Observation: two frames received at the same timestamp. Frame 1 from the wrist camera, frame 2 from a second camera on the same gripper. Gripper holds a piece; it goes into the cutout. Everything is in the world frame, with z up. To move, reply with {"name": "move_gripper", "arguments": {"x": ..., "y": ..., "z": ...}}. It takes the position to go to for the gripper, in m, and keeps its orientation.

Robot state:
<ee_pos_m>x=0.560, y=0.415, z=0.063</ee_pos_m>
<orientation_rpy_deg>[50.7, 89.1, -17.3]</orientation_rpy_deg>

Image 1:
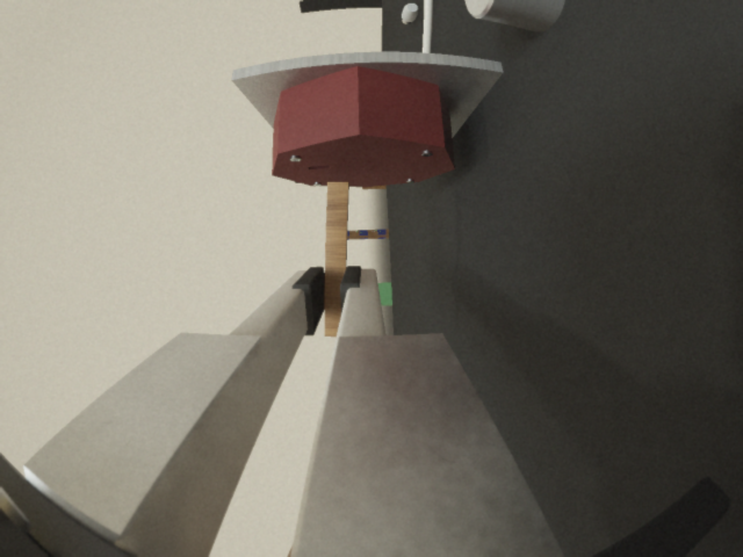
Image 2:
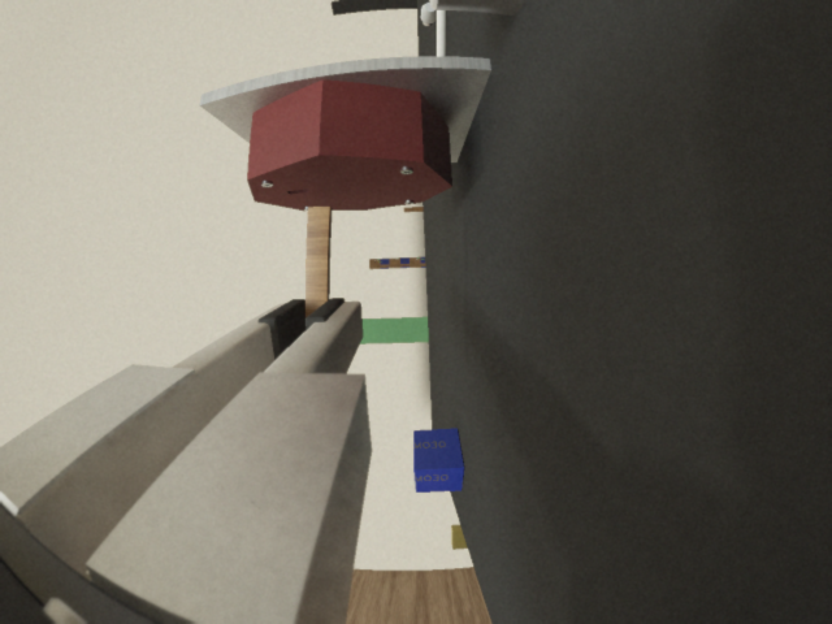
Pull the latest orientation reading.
[50.7, 89.1, -17.3]
